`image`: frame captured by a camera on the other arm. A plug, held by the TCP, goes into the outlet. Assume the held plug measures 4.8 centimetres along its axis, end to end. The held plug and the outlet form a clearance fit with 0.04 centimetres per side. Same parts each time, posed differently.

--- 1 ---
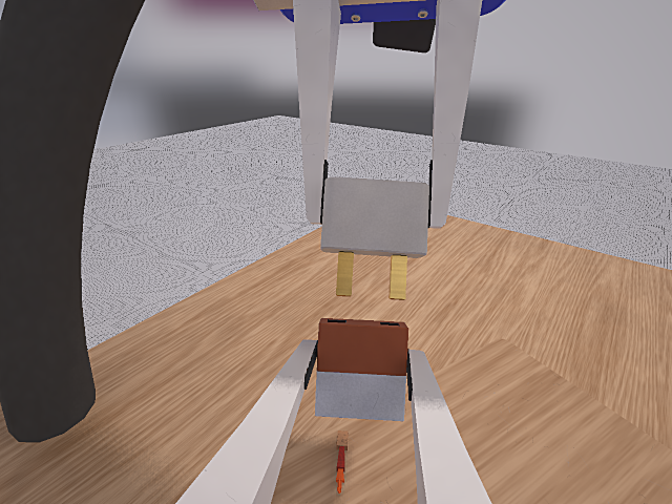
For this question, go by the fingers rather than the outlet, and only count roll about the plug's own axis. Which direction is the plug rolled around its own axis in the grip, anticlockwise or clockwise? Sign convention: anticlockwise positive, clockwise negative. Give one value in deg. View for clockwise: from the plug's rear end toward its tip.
10
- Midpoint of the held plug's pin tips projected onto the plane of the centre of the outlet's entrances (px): (368, 323)

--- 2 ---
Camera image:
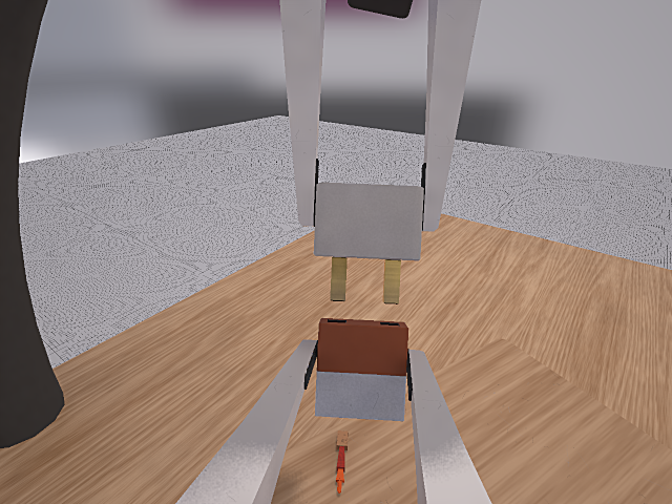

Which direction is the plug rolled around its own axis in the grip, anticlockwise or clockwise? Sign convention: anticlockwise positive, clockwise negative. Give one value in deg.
0
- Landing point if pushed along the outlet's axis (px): (363, 322)

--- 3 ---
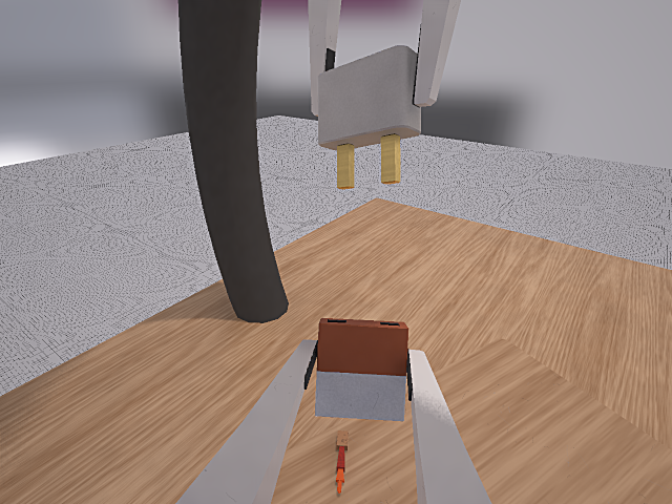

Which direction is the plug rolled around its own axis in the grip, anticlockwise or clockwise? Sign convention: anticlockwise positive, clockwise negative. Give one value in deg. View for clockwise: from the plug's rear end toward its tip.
2
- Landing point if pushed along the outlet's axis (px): (360, 323)

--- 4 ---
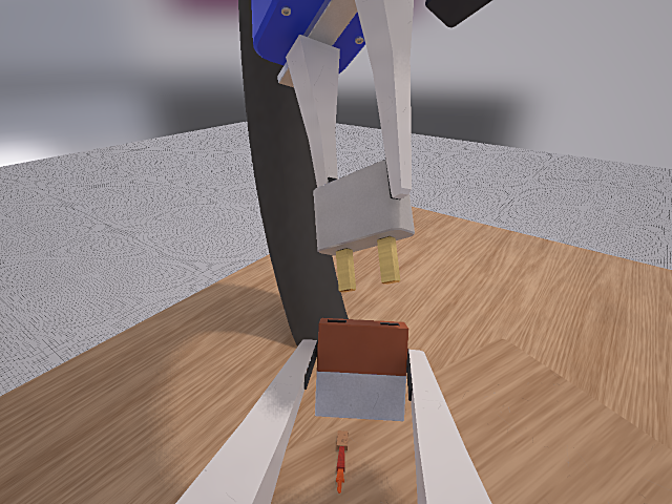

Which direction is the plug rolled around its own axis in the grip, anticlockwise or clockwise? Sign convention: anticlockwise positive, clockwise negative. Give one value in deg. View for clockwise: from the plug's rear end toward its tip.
19
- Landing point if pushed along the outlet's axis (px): (366, 323)

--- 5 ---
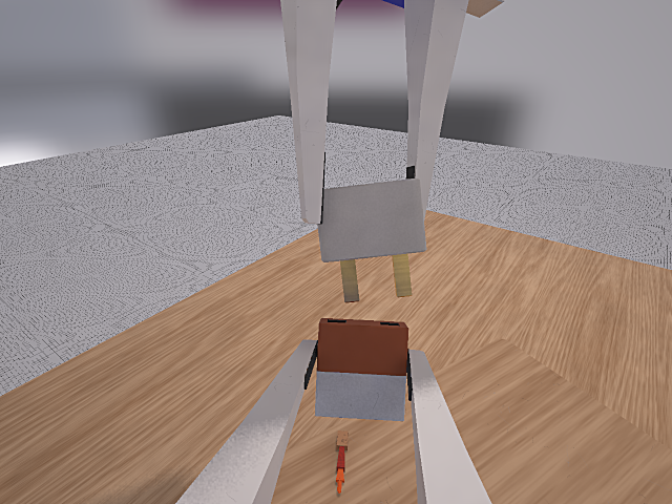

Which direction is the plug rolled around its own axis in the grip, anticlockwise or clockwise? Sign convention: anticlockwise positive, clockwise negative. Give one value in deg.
-27
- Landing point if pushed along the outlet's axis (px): (376, 321)

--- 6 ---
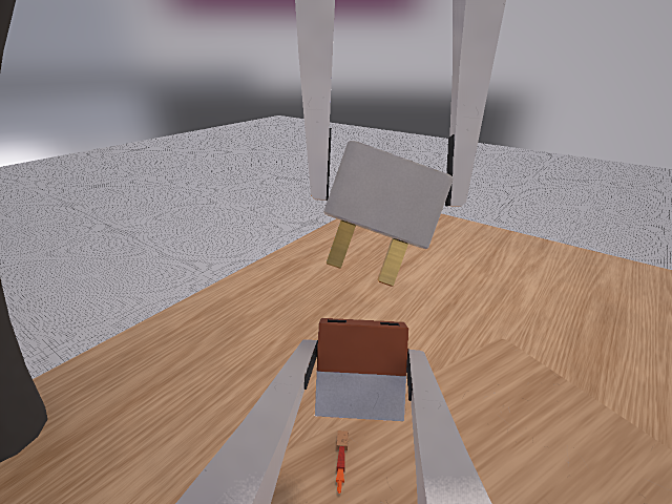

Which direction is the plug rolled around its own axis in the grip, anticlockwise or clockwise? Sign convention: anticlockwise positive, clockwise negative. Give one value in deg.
0
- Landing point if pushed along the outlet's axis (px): (356, 325)

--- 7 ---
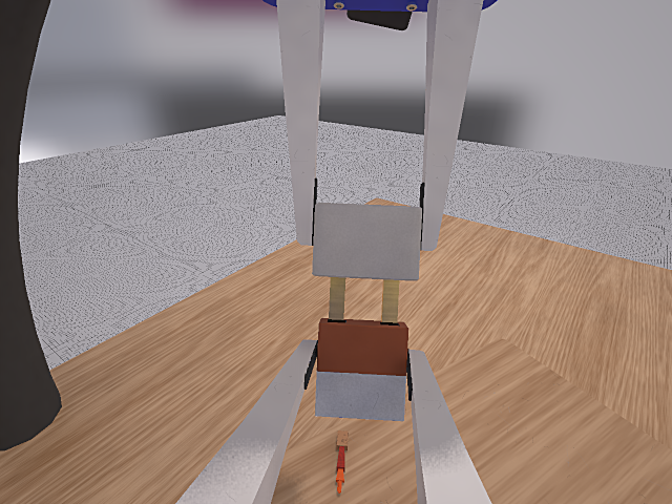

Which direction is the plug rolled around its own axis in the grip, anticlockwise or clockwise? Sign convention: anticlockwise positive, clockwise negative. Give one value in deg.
0
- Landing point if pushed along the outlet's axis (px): (362, 322)

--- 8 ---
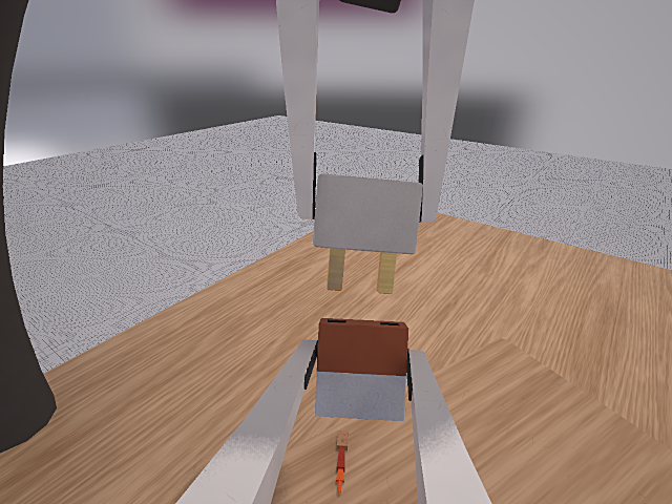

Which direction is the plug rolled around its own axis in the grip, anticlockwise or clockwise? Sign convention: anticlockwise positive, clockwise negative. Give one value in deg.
5
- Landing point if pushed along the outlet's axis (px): (358, 319)
